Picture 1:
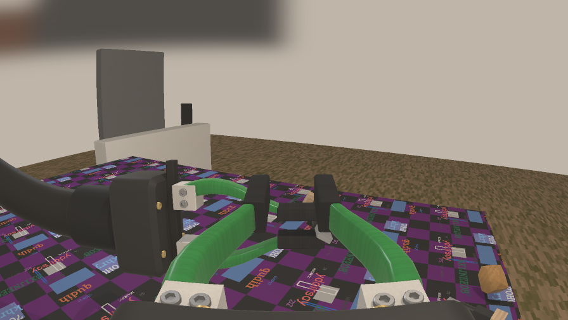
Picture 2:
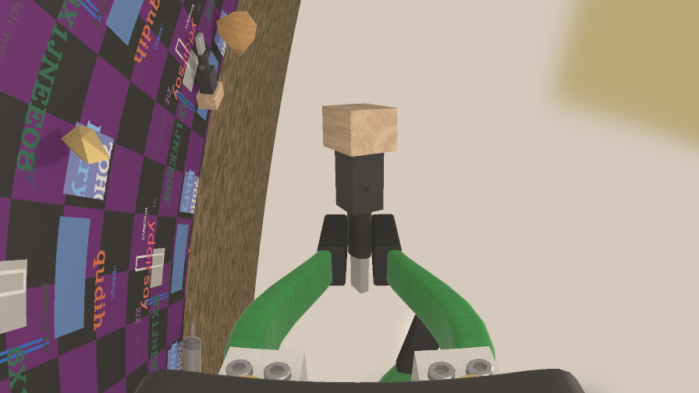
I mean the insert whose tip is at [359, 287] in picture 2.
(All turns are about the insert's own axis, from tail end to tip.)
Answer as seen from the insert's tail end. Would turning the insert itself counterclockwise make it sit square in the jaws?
no
